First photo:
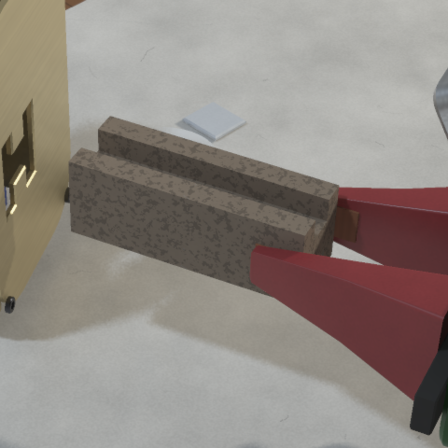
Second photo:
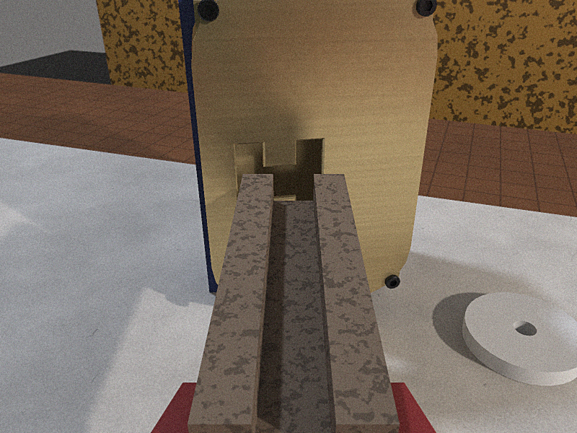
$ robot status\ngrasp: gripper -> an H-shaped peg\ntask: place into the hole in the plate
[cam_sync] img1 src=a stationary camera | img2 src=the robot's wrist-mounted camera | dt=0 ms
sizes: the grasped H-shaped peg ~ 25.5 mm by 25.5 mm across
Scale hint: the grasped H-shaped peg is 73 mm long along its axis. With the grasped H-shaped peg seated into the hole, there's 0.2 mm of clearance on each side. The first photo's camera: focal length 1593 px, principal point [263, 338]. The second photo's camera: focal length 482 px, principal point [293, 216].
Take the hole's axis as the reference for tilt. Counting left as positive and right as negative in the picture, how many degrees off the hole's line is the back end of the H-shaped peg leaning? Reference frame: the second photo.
10°
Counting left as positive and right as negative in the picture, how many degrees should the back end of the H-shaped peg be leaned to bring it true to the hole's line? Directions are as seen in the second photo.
-10°
